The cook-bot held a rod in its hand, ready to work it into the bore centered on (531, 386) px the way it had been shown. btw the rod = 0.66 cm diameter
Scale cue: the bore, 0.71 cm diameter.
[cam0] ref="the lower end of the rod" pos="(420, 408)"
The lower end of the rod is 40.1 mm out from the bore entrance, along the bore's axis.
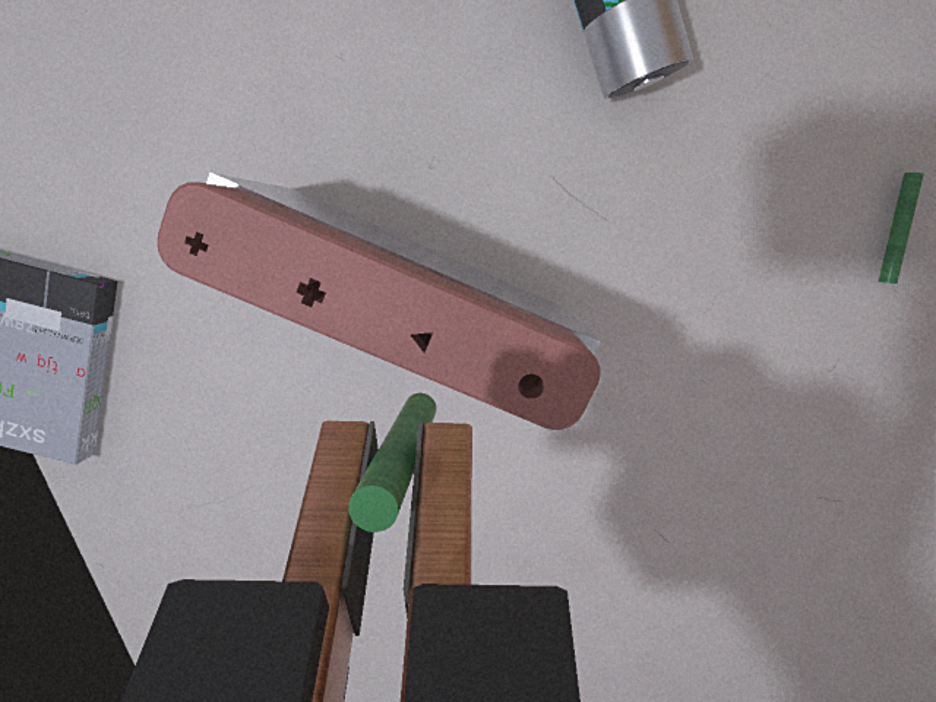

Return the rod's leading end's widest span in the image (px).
32 px

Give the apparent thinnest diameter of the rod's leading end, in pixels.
30 px

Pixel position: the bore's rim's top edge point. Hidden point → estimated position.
(531, 373)

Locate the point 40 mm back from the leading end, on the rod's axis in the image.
(379, 496)

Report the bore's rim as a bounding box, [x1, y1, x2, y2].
[518, 373, 544, 398]

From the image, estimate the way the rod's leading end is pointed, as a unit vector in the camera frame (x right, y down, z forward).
[0.06, -0.21, 0.98]

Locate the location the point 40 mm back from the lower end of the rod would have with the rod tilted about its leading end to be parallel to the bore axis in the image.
(391, 497)

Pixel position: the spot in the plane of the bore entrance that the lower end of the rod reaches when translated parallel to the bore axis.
(435, 363)

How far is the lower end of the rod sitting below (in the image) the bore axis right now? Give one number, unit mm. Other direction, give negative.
-6

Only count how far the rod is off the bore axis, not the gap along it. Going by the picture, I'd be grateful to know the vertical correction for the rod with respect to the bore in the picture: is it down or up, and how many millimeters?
Down, 6 mm

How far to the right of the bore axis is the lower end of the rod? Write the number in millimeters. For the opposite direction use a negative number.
-26

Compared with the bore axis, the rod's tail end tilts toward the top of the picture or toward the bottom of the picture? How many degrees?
0 degrees
